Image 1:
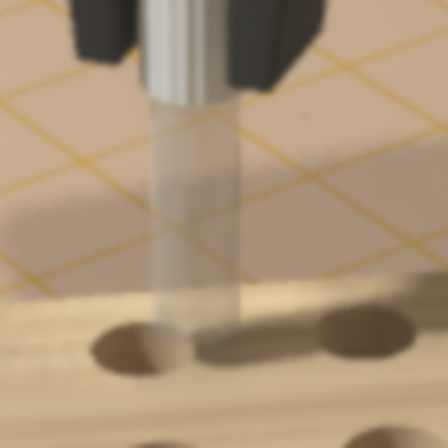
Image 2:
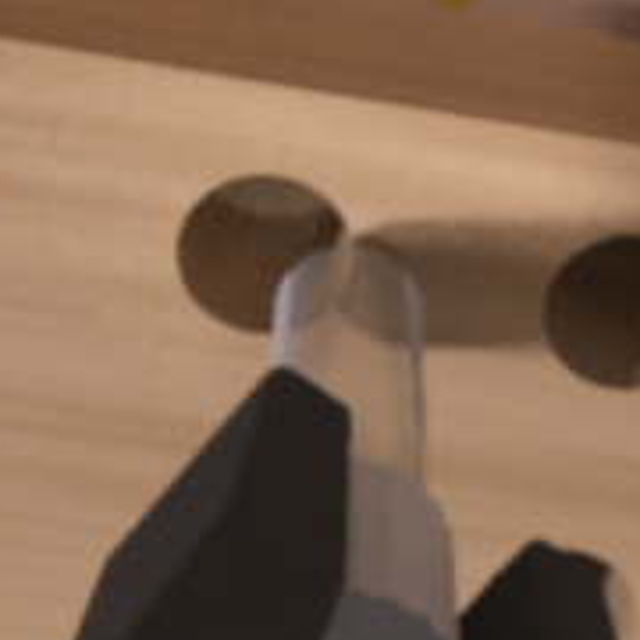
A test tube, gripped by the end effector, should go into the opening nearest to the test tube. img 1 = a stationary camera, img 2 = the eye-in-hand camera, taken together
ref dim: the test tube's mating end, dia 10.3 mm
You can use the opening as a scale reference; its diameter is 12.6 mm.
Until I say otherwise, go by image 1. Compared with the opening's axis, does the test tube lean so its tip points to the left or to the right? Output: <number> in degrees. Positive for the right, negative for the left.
-1

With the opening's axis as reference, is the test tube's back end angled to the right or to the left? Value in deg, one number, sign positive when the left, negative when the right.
-1

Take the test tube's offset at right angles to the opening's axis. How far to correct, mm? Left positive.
6.4 mm
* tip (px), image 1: (195, 324)
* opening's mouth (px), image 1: (142, 349)
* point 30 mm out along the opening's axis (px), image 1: (137, 125)
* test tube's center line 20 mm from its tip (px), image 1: (195, 175)
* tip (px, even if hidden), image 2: (349, 305)
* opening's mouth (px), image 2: (265, 255)
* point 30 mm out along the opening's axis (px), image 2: (240, 468)
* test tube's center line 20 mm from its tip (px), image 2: (346, 447)
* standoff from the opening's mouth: 3.6 mm
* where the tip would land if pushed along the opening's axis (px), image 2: (350, 283)
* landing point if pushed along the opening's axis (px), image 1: (196, 350)
